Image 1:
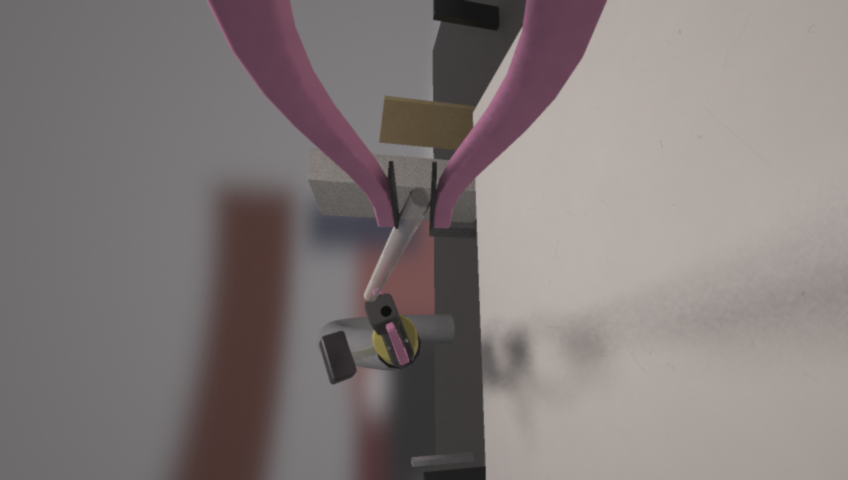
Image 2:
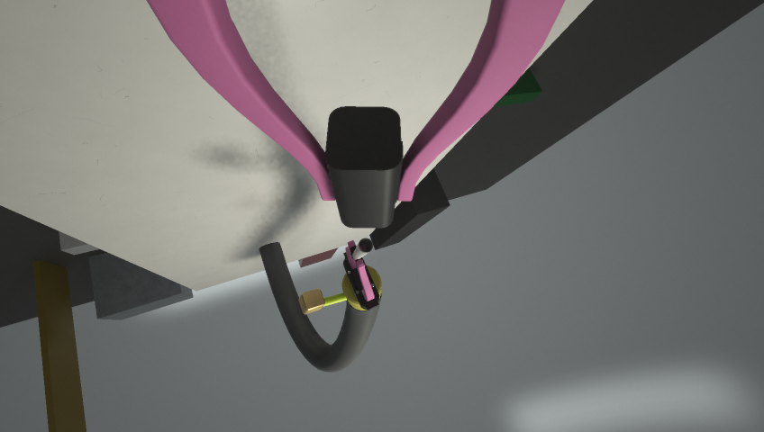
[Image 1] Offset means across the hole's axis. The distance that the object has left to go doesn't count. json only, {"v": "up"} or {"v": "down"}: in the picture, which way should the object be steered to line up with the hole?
{"v": "up"}

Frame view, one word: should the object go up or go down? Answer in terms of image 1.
up

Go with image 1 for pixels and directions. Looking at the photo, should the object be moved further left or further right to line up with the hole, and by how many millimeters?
Further right, 7.0 mm

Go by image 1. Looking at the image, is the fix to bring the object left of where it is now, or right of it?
The fix is to bring it right.

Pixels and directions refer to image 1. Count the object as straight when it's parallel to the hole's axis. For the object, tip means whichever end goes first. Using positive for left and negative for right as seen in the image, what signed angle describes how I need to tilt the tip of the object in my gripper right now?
-15.9°

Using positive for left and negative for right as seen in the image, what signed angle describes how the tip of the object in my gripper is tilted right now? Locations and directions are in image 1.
15.9°
